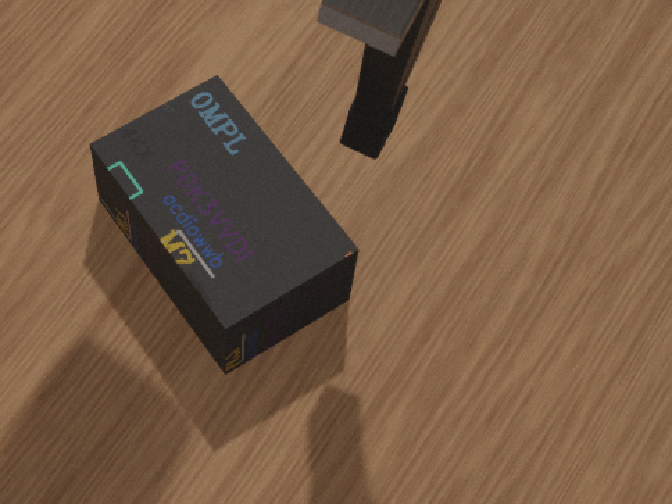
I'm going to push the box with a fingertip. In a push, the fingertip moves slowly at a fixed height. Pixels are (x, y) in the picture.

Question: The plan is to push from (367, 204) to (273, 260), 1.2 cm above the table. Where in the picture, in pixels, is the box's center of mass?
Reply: (221, 223)

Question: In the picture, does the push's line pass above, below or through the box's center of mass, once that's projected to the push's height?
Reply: Below it

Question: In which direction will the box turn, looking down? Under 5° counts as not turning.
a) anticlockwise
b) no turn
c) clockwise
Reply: c
